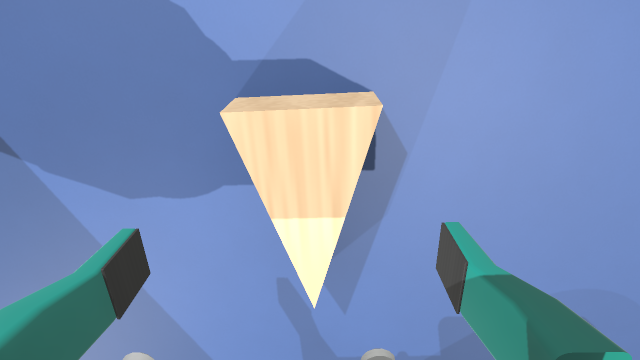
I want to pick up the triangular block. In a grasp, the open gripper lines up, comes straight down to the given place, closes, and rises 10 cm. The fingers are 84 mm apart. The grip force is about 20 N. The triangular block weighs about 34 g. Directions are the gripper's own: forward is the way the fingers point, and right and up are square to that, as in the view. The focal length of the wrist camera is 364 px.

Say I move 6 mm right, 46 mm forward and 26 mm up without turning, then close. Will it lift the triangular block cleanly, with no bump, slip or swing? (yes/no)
yes

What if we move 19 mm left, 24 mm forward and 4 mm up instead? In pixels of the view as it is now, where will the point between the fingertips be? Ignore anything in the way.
(238, 197)

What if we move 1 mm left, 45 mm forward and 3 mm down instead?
(298, 189)
